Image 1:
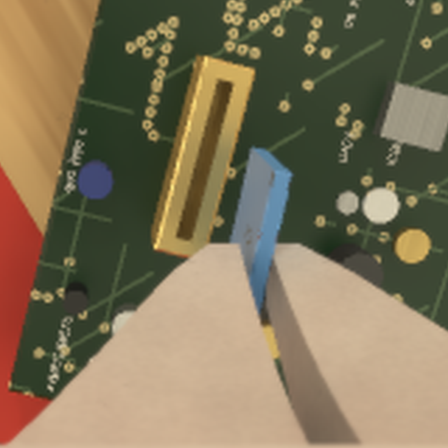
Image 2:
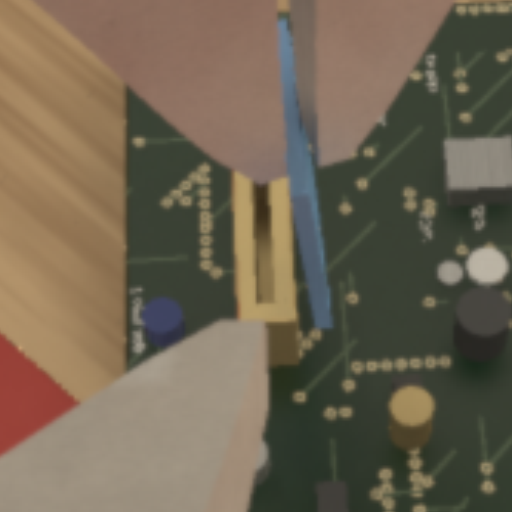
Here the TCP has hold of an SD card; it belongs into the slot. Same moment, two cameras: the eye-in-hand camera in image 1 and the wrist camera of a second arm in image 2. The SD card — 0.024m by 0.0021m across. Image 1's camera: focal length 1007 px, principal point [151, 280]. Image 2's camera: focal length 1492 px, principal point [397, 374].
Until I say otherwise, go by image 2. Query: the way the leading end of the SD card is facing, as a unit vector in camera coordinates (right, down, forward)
[0.04, 0.43, 0.90]
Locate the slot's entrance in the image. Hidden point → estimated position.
[262, 225]
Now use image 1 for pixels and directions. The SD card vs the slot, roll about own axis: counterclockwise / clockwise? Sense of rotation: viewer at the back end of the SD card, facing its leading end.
counterclockwise
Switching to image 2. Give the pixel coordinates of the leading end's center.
[314, 248]
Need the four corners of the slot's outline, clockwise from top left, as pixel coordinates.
[249, 151], [267, 150], [275, 303], [256, 304]
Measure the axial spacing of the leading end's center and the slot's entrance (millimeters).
6.1 mm
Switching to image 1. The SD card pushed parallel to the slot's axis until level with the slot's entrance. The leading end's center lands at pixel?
[235, 222]
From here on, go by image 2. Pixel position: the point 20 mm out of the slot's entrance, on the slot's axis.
[252, 142]
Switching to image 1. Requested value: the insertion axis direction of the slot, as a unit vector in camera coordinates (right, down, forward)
[-0.04, -0.23, 0.97]
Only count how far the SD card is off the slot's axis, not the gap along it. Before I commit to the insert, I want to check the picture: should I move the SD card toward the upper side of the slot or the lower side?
Move it toward the upper side in the picture.
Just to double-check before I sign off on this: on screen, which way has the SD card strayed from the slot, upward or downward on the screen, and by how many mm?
Downward, 9.1 mm
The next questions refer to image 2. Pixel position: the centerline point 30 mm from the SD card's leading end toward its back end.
[290, 114]
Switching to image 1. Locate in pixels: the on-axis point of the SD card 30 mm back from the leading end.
[258, 271]
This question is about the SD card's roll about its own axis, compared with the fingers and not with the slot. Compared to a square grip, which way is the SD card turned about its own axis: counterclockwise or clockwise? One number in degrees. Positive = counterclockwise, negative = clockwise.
-11
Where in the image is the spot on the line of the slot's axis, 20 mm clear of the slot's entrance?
[218, 180]
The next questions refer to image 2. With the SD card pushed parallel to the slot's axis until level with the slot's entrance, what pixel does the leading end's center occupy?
[316, 271]
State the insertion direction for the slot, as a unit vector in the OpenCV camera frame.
[-0.02, 0.43, 0.90]
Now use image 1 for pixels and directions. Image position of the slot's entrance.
[204, 161]
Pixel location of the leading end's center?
[240, 229]
